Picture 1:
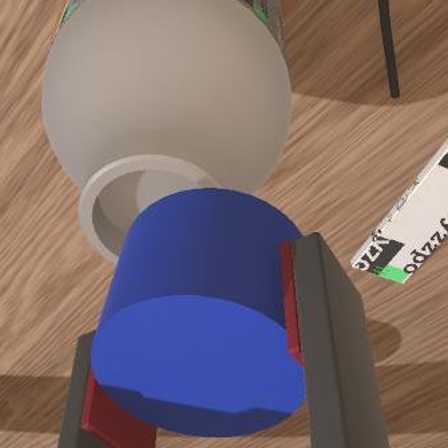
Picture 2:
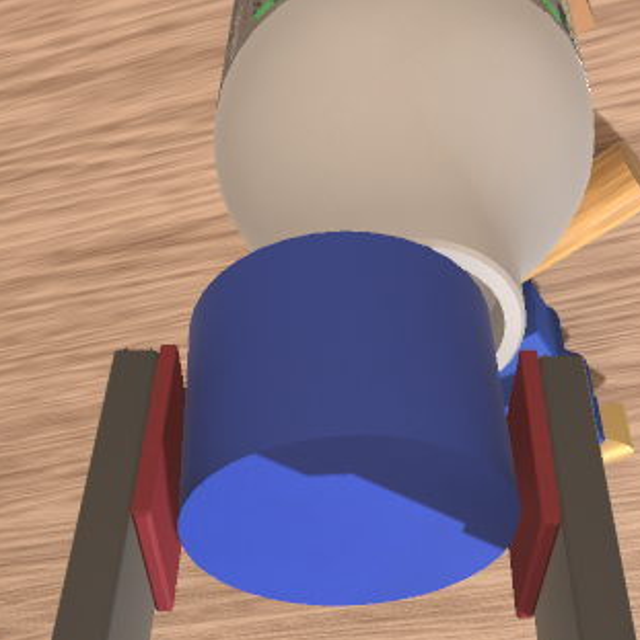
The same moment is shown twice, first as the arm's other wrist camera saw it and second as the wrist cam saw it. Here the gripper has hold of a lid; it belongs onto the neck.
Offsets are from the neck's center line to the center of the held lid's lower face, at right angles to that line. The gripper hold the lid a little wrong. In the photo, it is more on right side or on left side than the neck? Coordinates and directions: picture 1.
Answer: Right side

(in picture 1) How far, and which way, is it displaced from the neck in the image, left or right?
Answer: 14.2 mm right

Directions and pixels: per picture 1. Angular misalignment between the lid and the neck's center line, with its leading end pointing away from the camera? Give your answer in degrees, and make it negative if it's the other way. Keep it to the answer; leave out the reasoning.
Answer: 2

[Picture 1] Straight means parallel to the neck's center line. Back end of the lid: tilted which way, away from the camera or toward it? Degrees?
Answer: Toward the camera, 2°

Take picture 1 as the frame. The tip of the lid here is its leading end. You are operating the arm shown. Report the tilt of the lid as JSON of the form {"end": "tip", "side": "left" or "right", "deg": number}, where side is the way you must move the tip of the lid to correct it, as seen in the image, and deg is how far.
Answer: {"end": "tip", "side": "left", "deg": 6}

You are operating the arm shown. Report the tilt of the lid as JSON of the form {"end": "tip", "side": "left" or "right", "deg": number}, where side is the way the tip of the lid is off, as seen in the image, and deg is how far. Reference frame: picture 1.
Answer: {"end": "tip", "side": "right", "deg": 6}

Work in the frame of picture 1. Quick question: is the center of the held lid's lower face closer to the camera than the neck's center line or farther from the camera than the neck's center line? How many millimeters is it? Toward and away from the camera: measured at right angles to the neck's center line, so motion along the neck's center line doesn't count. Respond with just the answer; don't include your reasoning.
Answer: Farther, 1.6 mm

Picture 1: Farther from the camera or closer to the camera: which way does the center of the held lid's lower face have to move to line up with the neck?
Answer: Closer
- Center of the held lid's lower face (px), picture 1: (216, 267)
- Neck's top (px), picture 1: (155, 223)
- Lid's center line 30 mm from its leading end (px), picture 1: (199, 371)
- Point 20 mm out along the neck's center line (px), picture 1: (149, 285)
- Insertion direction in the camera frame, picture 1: [0.02, -0.77, 0.64]
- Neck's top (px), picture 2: (408, 332)
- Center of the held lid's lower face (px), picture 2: (339, 339)
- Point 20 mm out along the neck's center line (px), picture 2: (412, 431)
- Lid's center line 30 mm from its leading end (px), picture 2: (349, 525)
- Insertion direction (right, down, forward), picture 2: [0.02, -0.77, 0.64]
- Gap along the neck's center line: 11.6 mm
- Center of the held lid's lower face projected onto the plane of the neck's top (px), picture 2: (341, 283)
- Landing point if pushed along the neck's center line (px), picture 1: (216, 232)
